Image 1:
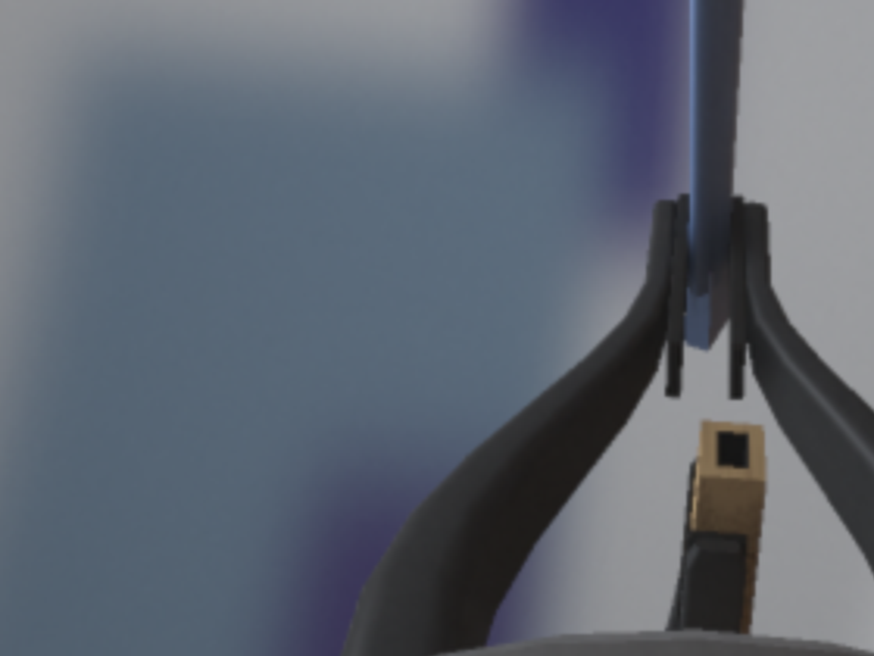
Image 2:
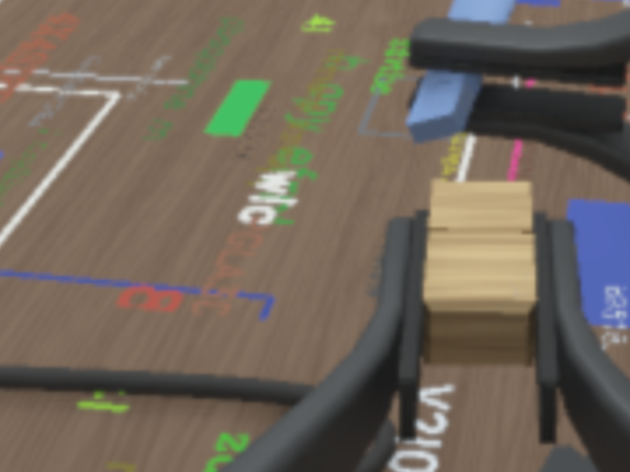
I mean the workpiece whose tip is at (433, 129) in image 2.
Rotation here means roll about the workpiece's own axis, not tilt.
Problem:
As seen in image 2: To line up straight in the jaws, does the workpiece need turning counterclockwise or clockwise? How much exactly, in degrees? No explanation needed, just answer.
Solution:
Clockwise, 21.9°
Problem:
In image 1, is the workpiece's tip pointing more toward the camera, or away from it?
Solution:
Away
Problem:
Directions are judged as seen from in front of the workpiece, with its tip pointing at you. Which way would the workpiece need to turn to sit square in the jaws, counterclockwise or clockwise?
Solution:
Clockwise
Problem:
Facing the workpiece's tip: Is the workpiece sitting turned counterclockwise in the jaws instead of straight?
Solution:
Yes
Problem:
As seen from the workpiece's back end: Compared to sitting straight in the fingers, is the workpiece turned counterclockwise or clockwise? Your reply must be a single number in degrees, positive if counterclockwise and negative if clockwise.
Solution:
-21.9
